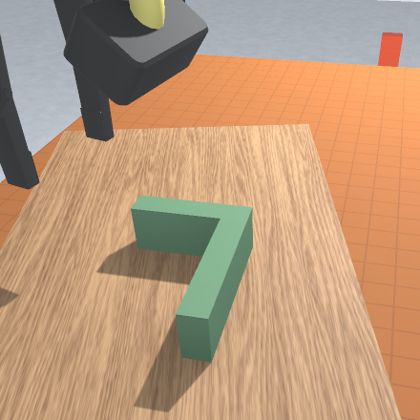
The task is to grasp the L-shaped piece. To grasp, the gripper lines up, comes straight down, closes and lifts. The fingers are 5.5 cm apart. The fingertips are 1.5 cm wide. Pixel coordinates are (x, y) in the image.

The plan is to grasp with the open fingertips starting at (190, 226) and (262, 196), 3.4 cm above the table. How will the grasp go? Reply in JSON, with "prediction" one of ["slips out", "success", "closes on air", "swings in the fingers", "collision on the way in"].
{"prediction": "closes on air"}
